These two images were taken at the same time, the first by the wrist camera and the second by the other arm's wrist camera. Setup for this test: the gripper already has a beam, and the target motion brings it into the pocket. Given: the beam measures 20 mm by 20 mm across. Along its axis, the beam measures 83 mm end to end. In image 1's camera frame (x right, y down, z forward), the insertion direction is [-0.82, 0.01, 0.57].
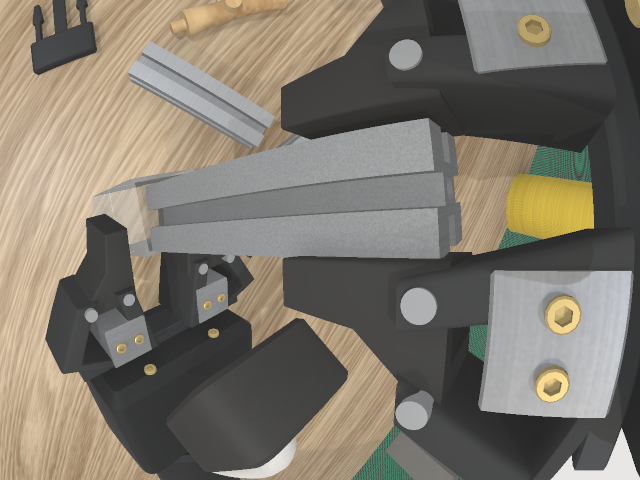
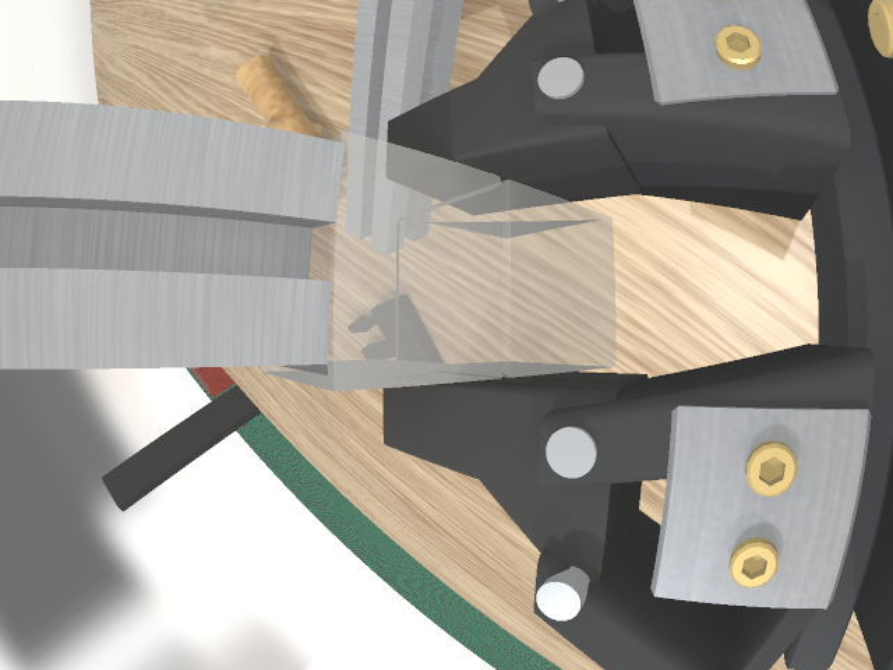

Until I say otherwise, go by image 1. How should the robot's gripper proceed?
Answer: Roll the beam 7° counterclockwise, as seen from its tail end. Shift the beam 0.2 cm up in the image and 0.2 cm toward the camera. Then guide it straight in.

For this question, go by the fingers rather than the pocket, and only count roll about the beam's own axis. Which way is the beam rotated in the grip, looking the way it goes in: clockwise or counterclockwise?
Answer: counterclockwise

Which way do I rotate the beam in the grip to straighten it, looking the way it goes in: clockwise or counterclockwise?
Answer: clockwise

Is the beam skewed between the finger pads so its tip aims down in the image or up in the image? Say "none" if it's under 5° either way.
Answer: none
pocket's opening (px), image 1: (170, 210)
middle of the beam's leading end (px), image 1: (175, 215)
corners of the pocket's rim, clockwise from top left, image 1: (134, 182), (190, 172), (202, 234), (149, 251)
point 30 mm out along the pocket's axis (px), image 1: (227, 200)
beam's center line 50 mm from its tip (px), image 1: (294, 201)
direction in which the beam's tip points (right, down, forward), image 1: [-0.82, 0.01, 0.57]
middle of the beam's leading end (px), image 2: (295, 255)
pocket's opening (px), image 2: (290, 271)
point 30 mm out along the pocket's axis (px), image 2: (20, 259)
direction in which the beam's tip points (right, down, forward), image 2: [0.78, 0.00, 0.63]
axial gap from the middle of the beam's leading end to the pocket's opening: 0.0 cm
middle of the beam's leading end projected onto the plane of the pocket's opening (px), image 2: (297, 256)
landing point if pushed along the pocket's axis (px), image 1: (175, 215)
